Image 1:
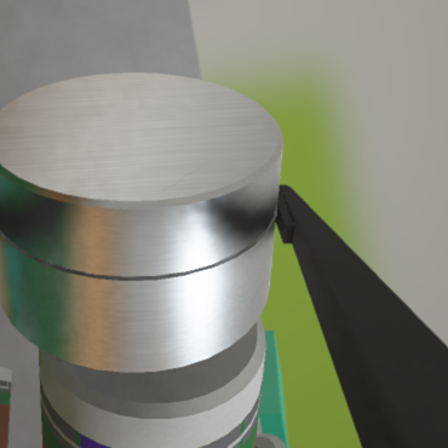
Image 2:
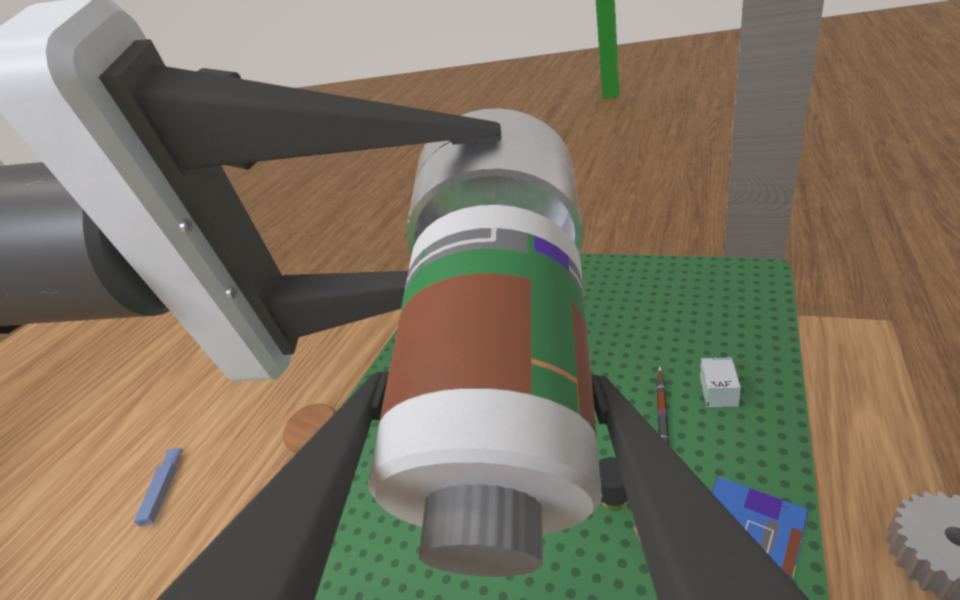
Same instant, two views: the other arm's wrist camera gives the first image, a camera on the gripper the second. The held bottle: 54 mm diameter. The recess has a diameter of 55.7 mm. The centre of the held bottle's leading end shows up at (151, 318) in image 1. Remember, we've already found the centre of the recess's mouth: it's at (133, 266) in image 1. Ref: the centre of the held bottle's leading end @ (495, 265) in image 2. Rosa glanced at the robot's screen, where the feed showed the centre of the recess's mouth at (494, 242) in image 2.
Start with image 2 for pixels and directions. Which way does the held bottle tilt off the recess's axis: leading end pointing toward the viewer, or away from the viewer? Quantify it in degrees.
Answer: toward, 1 degree
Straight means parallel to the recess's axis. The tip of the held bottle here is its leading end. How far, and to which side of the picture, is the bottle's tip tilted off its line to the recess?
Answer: 2° to the right
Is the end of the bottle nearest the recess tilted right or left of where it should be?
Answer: right
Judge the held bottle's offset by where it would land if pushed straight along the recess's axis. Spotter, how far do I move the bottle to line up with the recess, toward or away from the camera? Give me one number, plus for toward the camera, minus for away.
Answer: -4.4 mm
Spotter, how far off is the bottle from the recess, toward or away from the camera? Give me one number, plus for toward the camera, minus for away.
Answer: +4.4 mm
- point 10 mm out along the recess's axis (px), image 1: (133, 301)
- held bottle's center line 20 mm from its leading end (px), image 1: (149, 384)
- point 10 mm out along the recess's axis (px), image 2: (494, 262)
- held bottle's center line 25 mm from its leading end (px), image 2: (492, 327)
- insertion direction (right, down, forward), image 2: [0.02, -0.76, 0.65]
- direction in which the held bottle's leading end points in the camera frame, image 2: [0.06, -0.77, 0.64]
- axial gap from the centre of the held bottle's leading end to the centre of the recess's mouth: 15.8 mm
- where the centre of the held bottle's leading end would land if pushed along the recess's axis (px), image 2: (495, 232)
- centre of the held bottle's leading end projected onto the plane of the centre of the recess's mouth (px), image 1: (152, 264)
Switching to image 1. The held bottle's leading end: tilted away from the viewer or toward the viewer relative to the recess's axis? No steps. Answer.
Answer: away
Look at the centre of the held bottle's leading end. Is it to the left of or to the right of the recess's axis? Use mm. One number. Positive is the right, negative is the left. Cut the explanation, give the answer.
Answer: 4.3
